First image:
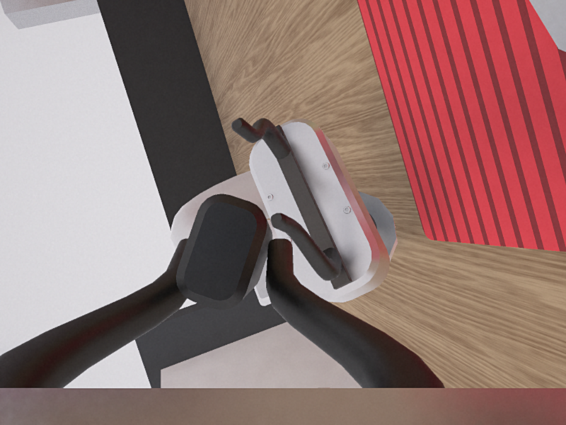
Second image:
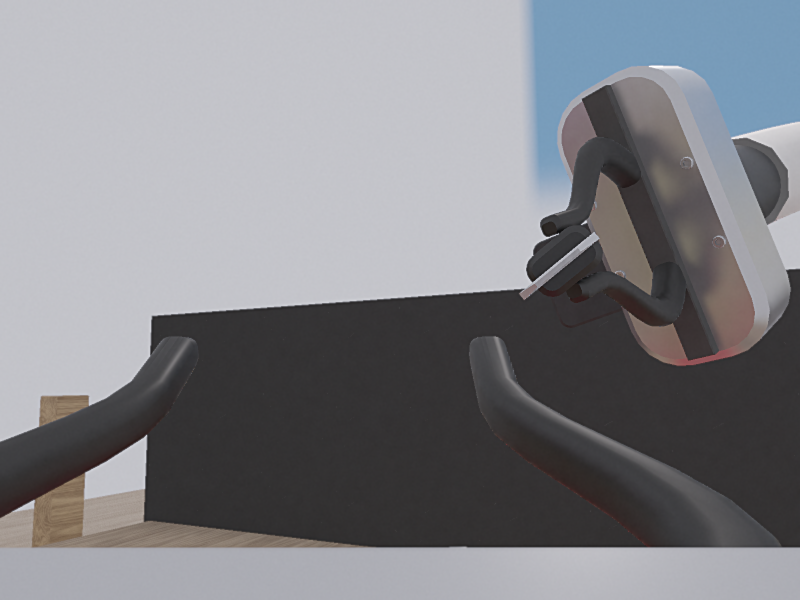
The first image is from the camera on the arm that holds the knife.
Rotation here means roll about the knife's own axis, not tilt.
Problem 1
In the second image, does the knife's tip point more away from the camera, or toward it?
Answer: Toward

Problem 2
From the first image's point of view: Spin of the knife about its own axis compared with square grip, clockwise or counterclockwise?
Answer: Clockwise

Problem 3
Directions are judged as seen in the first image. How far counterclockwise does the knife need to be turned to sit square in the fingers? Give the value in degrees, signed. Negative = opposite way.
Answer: +18

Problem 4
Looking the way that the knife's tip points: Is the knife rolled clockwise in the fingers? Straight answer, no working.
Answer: Yes
